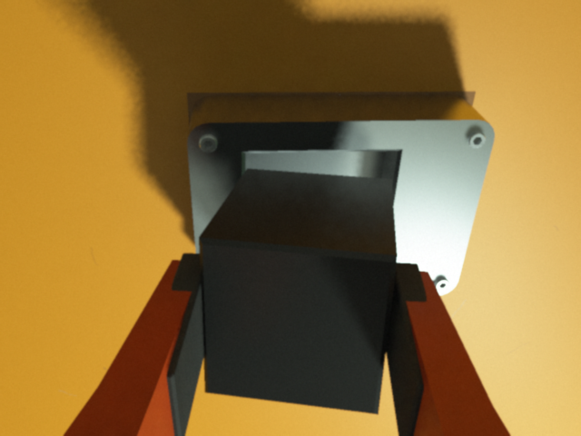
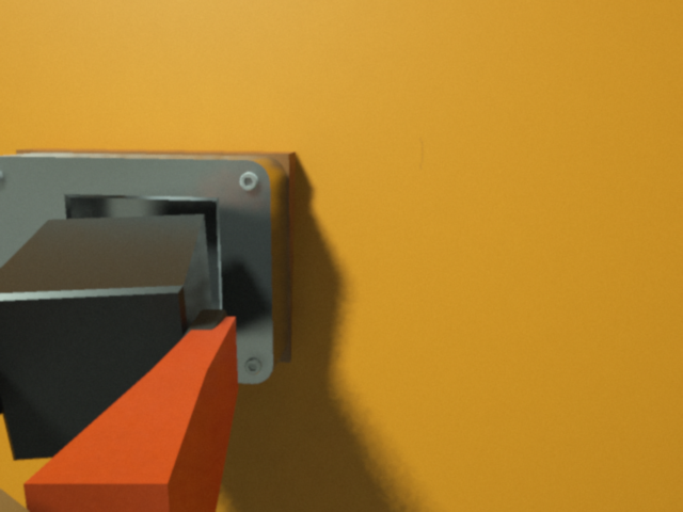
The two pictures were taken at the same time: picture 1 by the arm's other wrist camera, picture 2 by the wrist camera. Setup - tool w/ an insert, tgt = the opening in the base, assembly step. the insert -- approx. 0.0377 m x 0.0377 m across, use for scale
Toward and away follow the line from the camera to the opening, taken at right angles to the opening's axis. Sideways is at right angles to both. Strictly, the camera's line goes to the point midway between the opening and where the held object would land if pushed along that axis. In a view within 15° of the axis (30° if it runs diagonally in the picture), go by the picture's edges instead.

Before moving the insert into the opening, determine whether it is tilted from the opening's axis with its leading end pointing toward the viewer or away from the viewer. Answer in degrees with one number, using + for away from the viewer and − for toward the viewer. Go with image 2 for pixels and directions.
8
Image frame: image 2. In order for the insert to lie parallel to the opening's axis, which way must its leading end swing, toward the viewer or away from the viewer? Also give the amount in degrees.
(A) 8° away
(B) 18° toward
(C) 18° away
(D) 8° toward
D
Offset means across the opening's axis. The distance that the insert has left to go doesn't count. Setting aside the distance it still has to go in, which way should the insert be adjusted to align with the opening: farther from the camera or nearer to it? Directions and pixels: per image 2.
Farther
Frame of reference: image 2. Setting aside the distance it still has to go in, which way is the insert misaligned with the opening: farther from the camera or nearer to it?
Nearer
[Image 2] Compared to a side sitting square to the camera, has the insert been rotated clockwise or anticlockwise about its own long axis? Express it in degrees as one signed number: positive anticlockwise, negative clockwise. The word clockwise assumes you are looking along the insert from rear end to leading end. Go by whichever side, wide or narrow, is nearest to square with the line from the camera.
28
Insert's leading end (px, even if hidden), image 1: [315, 237]
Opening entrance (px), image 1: [318, 218]
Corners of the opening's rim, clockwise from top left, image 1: [245, 154], [398, 152], [380, 271], [247, 276]
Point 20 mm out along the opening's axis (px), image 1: [329, 260]
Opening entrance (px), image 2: [144, 274]
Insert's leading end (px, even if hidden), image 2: [137, 284]
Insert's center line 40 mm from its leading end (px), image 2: [100, 364]
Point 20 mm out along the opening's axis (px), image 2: [109, 293]
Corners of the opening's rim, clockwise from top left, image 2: [67, 197], [215, 201], [220, 350], [79, 342]
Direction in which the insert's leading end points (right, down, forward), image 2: [-0.11, -0.37, 0.92]
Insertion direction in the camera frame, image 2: [0.14, -0.20, 0.97]
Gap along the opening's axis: 10 mm
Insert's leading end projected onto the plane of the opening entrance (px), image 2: [152, 275]
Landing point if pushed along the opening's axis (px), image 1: [310, 218]
